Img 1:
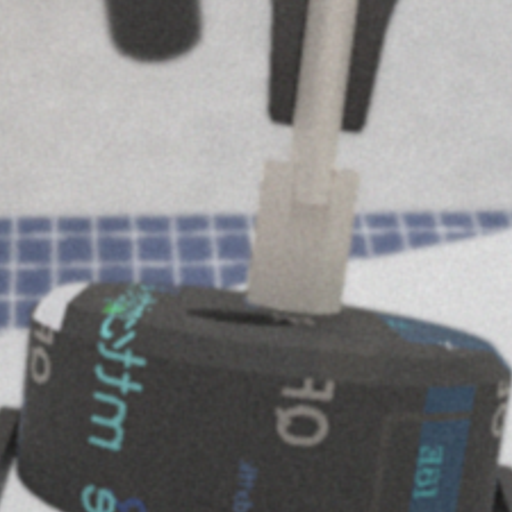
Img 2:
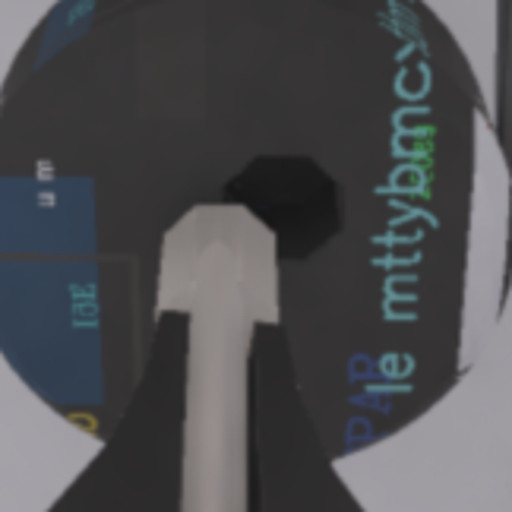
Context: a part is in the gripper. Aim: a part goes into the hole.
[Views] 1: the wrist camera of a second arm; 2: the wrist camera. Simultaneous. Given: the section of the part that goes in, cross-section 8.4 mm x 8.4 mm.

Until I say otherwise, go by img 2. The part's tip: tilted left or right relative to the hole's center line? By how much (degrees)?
0°

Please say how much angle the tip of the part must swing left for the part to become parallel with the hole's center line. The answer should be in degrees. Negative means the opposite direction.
0

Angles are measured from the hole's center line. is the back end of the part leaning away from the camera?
no

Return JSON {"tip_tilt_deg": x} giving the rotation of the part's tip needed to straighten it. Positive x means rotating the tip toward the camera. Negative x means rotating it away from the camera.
{"tip_tilt_deg": 3}

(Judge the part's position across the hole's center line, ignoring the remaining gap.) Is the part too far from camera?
Yes

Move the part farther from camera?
No

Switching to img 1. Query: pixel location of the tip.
[292, 304]

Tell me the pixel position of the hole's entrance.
[238, 316]

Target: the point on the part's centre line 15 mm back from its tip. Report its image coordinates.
[314, 136]

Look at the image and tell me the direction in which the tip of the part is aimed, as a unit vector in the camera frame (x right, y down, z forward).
[-0.12, 0.97, 0.19]

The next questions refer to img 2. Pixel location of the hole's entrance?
[282, 210]

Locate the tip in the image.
[219, 252]

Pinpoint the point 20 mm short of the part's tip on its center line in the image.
[215, 391]

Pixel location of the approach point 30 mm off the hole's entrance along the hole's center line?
[292, 447]

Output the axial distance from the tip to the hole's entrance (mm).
1.3

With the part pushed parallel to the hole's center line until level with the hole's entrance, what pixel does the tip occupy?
[219, 243]

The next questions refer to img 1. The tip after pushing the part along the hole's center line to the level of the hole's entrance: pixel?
[290, 319]
